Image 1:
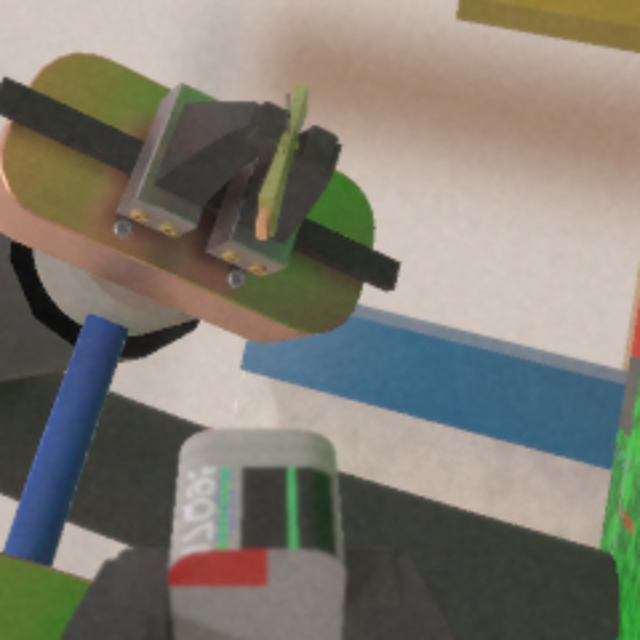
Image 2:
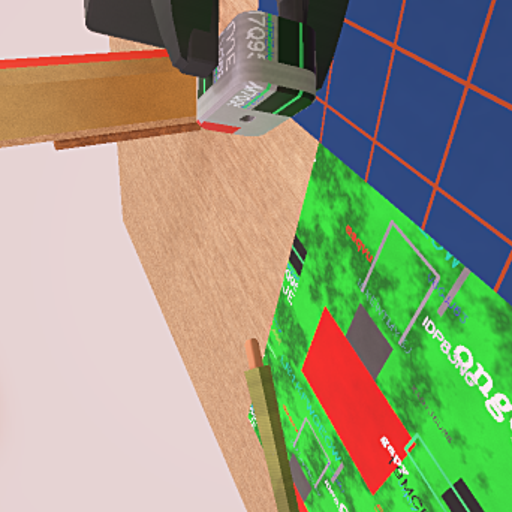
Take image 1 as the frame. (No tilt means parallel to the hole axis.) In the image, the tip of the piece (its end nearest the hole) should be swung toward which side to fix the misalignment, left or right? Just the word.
right
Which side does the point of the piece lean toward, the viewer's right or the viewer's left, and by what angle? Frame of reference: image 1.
The viewer's left, 8°
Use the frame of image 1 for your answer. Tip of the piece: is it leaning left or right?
Left.
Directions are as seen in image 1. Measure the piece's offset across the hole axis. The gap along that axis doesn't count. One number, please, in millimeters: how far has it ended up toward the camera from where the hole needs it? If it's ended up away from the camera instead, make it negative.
-1.4 mm
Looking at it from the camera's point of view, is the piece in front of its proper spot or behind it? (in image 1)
behind
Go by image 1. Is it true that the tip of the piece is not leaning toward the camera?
No
